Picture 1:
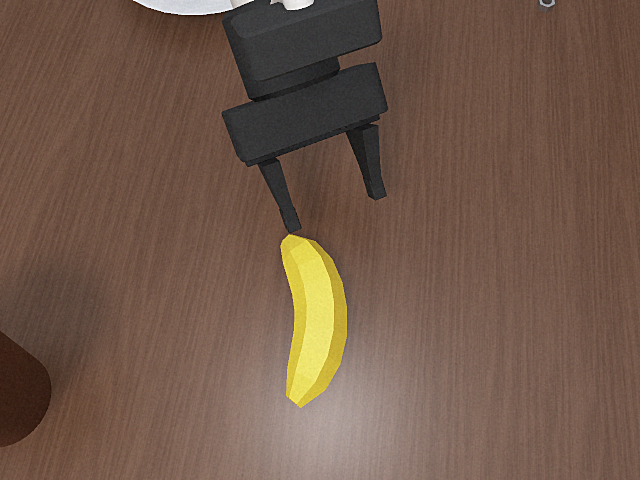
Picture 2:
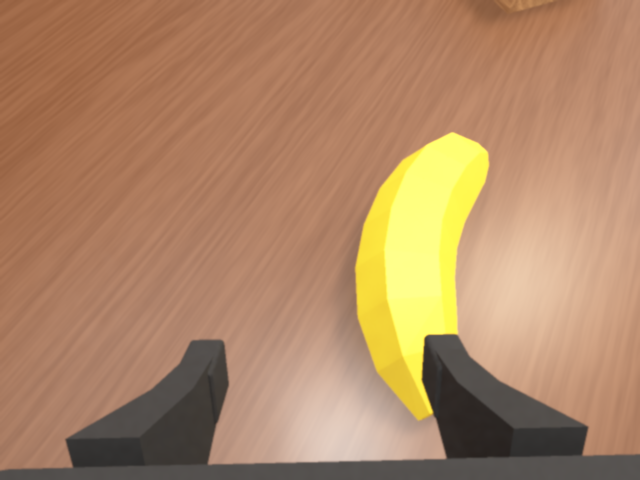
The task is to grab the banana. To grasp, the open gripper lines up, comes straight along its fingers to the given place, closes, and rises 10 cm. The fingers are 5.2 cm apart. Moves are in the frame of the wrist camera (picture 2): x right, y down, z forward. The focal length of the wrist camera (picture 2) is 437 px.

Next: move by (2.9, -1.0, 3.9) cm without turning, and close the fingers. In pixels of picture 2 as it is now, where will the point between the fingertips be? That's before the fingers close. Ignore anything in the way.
(405, 301)

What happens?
It's held firmly, and lifts cleanly.
